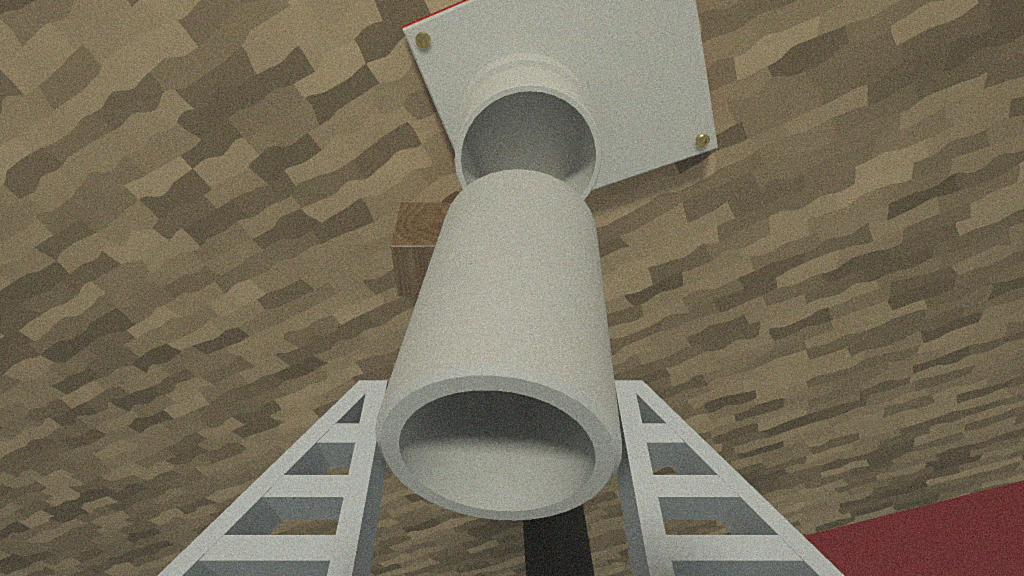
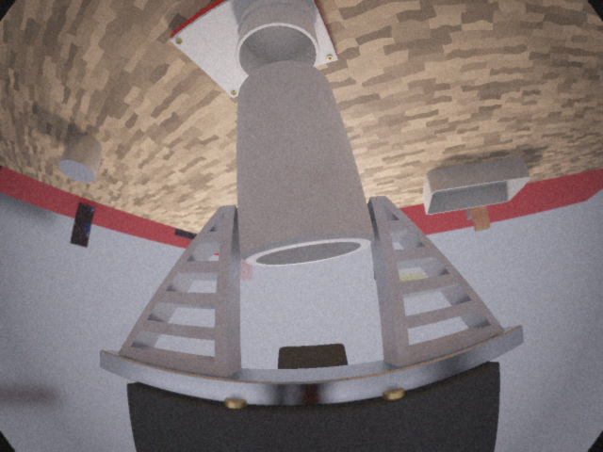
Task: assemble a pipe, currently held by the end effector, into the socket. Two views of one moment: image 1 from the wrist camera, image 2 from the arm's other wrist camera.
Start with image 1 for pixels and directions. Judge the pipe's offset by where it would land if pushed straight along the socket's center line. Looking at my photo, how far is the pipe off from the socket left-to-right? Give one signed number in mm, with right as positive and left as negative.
-5 mm
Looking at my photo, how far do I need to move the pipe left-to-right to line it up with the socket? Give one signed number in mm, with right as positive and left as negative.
+5 mm
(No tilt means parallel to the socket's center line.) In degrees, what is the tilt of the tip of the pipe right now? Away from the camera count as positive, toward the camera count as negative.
-3°
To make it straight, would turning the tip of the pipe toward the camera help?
No
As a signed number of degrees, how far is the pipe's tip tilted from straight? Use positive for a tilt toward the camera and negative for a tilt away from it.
+3°
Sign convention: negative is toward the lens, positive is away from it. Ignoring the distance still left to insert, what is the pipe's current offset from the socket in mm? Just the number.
6
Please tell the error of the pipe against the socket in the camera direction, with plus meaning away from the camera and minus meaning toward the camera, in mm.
+6 mm
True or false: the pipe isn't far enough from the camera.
False
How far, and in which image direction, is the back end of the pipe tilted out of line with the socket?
5° to the left
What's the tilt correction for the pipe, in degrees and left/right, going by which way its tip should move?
5° left
